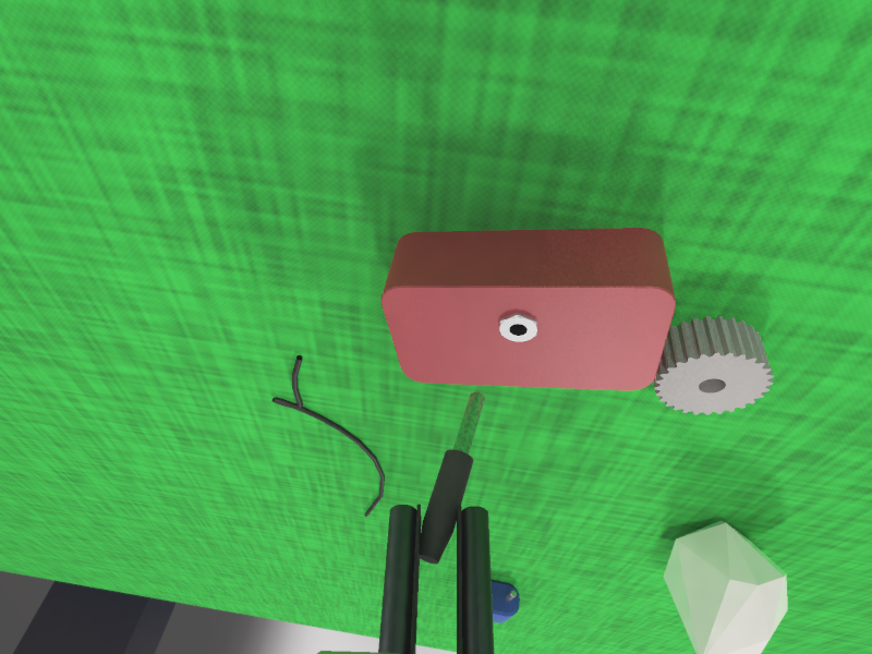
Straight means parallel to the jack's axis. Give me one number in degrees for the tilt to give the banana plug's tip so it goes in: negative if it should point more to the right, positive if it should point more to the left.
+9°
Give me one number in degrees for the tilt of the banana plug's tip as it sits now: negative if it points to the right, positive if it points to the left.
-9°
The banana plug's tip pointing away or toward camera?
toward
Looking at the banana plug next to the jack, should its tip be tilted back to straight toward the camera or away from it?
Its tip should be tilted back away from the camera.
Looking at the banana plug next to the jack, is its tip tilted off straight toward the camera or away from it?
Its tip is tilted off toward the camera.
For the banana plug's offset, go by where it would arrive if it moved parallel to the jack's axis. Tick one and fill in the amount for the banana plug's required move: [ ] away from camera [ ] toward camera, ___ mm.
Toward camera, 7 mm
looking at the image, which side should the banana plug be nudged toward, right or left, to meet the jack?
right
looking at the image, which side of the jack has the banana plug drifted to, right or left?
left
